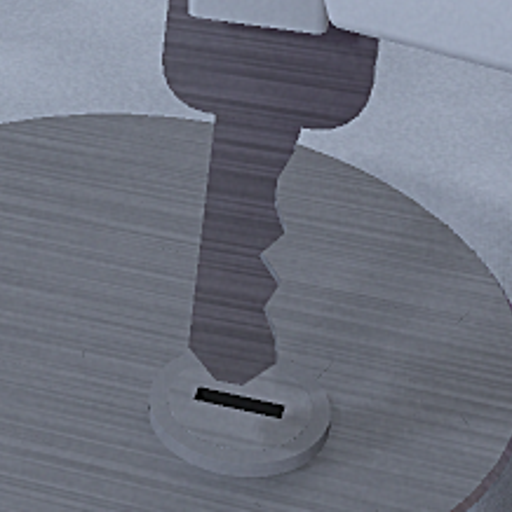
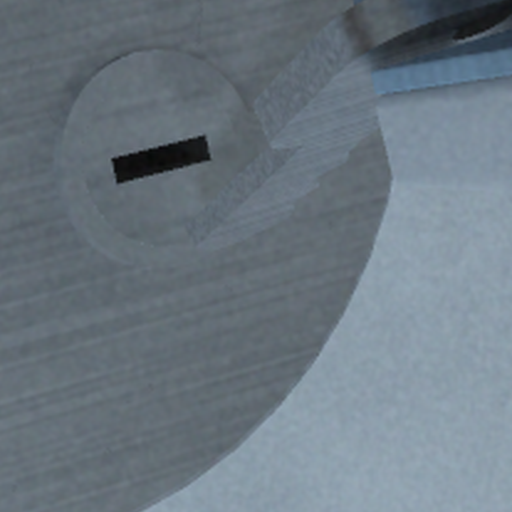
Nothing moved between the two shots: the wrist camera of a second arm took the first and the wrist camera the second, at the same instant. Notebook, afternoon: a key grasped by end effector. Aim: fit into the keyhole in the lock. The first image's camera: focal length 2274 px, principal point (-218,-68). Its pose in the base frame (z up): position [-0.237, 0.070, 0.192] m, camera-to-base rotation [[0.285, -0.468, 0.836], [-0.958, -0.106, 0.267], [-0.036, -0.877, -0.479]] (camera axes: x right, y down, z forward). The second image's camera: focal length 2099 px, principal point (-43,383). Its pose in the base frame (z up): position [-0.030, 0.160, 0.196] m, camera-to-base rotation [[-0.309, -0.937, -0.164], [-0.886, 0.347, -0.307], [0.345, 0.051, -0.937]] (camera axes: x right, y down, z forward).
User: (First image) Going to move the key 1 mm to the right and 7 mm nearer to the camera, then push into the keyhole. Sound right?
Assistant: Not yet. That move goes the wrong way. Swing the key's back end 2° to the left and 19° nearer to the camera, pivoting on its leading end. Turn it 3° clockwise, as seen from its back end. Move the key 1 mm to the right and 7 mm further from the camera. Then slide it straight in.
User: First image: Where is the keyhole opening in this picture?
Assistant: (239,402)
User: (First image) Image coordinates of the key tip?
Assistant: (230,379)
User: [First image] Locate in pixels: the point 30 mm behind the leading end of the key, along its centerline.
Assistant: (264,94)
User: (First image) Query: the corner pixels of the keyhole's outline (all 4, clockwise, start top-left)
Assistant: (198,386), (285,405), (281,419), (193,399)
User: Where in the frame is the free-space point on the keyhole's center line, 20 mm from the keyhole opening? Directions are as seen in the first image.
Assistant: (251,249)
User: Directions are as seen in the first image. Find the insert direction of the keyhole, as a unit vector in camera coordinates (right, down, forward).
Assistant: [0.04, 0.88, 0.48]
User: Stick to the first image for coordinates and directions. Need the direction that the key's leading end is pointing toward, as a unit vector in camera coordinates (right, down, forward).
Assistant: [-0.08, 0.98, 0.18]
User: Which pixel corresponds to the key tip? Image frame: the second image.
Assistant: (223,234)
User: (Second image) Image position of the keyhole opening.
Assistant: (161,159)
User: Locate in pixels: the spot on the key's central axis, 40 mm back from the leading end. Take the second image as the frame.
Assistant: (444,30)
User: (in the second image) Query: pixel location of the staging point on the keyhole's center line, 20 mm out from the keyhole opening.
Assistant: (274,146)
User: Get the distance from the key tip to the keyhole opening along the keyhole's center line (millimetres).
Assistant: 8 mm
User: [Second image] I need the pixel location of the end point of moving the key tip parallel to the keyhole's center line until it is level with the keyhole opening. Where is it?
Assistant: (178,236)
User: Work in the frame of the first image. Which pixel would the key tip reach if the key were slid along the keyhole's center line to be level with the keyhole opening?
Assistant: (225,443)
